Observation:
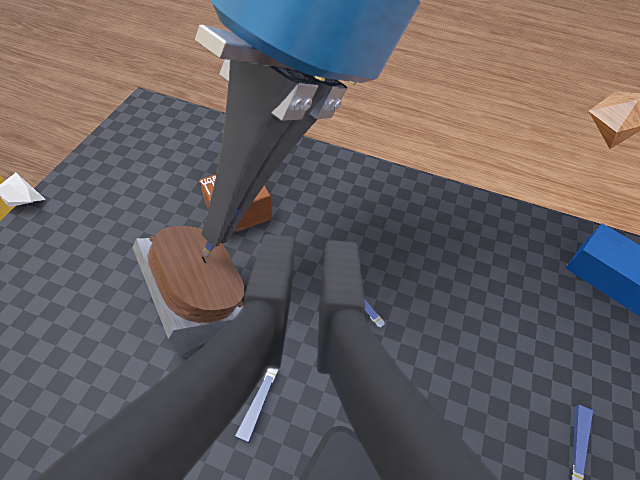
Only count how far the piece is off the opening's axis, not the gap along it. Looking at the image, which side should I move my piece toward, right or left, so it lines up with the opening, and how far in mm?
Right, 1 mm
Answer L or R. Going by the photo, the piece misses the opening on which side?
L
